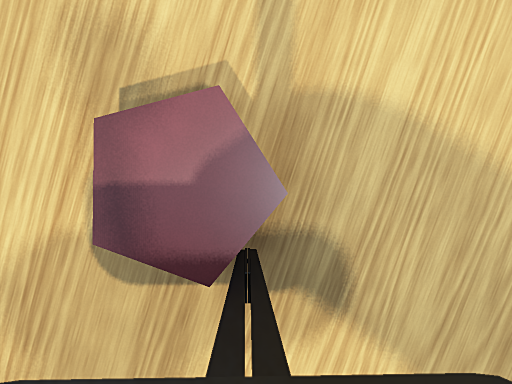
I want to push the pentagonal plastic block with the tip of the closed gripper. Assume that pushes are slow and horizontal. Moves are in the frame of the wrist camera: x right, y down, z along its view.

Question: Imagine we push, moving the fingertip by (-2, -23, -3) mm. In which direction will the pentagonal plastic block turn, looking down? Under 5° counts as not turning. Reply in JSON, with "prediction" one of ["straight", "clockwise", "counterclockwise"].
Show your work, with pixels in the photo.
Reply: The push goes from (247, 262) to (242, 209).
In the photo, it goes mostly up.
The center of mass is at (186, 182).
The push's line passes right of the center of mass.
Pushing up, right of the center of mass, turns it counterclockwise.
Answer: {"prediction": "counterclockwise"}

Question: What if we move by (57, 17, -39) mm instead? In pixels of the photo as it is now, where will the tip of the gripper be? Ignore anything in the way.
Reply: (411, 330)

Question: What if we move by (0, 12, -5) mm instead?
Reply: (247, 292)
